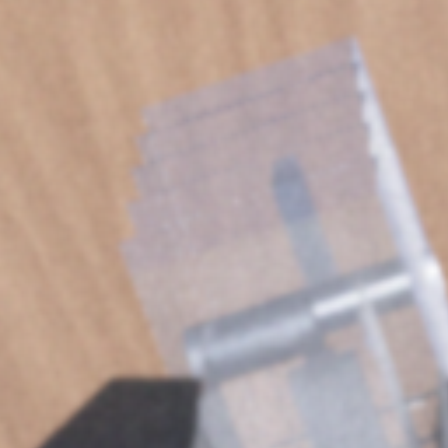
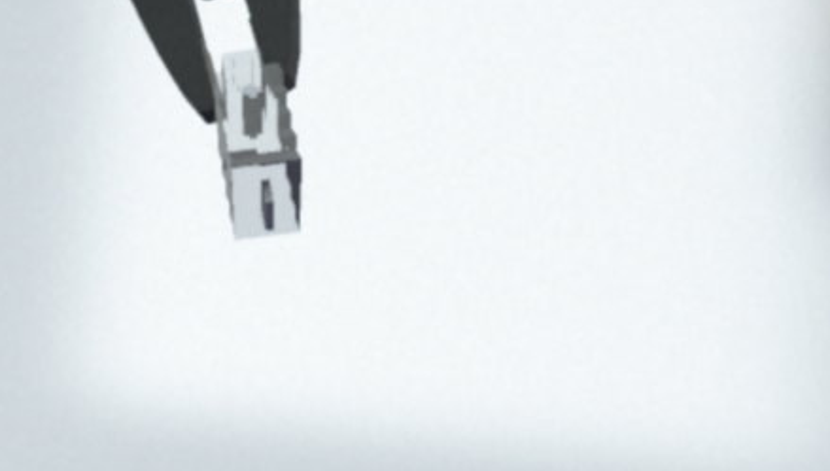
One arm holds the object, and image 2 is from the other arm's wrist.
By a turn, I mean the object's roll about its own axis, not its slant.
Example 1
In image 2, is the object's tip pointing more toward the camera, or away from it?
Toward

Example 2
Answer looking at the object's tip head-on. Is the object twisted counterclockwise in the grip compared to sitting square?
No
